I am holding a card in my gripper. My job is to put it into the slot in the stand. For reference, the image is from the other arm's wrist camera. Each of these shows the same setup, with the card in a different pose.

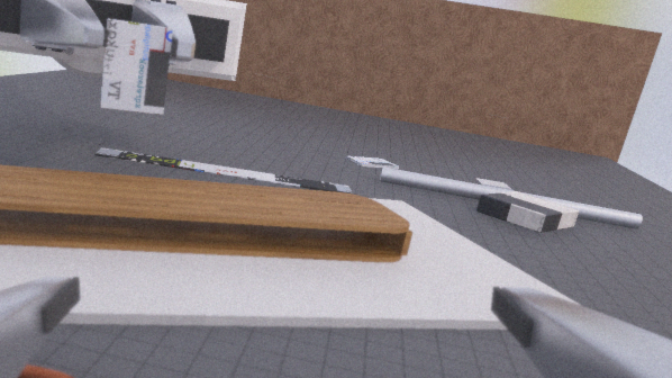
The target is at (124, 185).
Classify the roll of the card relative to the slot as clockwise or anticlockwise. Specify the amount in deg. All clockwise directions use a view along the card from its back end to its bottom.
0 deg
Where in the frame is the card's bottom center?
(132, 111)
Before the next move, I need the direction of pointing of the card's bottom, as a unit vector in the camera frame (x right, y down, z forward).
[-0.15, 0.93, 0.34]

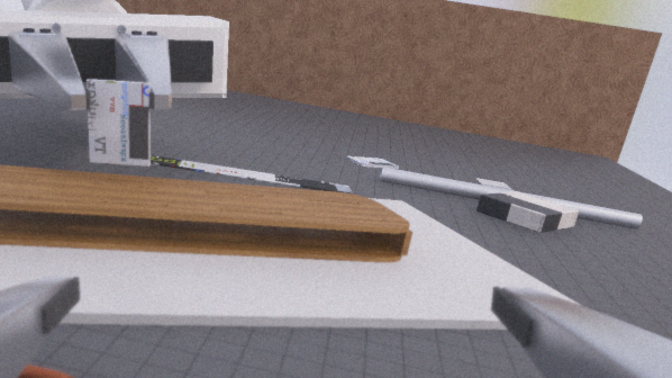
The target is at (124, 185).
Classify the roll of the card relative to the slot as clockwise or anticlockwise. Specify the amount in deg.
Clockwise, 22 deg
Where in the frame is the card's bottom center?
(120, 163)
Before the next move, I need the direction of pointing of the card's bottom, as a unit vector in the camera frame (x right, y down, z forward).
[-0.04, 0.92, 0.39]

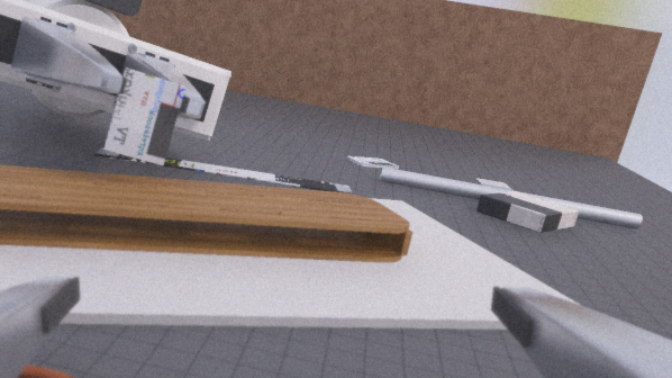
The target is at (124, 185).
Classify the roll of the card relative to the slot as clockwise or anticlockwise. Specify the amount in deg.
0 deg
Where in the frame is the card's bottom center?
(133, 157)
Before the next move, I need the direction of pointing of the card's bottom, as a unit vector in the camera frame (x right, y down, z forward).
[-0.30, 0.92, 0.24]

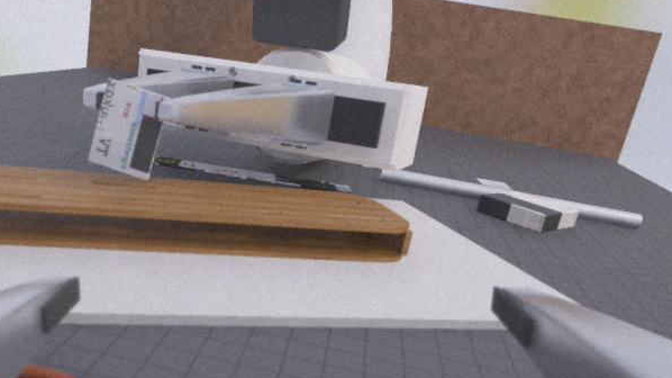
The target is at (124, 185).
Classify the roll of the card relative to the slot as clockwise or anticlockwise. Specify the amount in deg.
Clockwise, 24 deg
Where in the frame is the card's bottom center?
(118, 170)
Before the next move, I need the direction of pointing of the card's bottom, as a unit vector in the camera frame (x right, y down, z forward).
[-0.30, 0.90, 0.31]

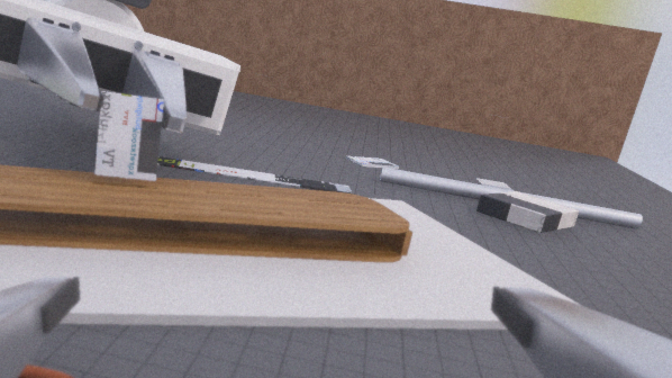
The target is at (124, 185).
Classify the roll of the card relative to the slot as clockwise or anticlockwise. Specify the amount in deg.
Clockwise, 1 deg
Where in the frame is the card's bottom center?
(125, 177)
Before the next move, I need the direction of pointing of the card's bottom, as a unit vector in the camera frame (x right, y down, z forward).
[-0.12, 0.97, 0.19]

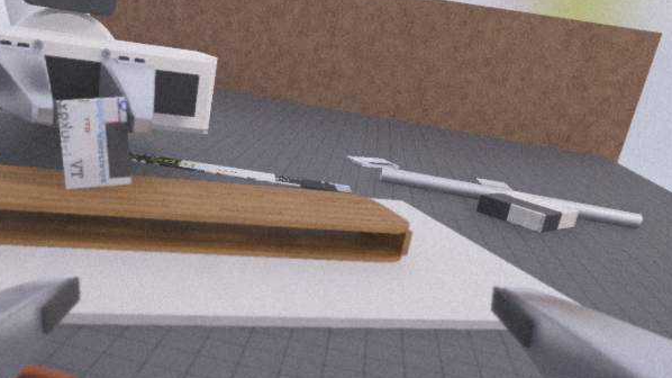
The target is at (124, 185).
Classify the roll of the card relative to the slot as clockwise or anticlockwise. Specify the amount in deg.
0 deg
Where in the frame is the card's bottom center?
(98, 186)
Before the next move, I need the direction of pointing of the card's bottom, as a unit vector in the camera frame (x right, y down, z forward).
[0.01, 0.92, 0.38]

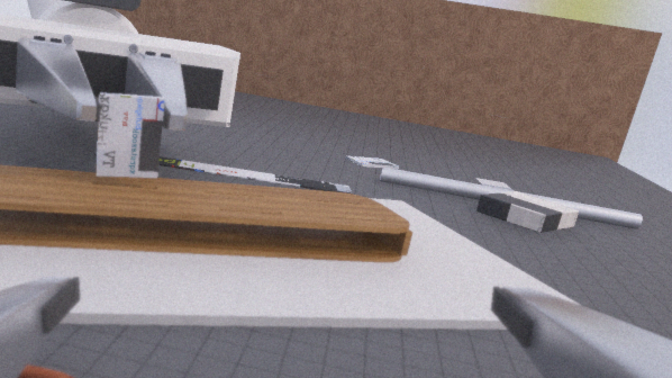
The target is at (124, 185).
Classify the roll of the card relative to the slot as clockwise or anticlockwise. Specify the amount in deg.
0 deg
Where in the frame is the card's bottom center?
(126, 176)
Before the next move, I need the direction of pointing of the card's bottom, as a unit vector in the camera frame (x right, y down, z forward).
[-0.14, 0.88, 0.45]
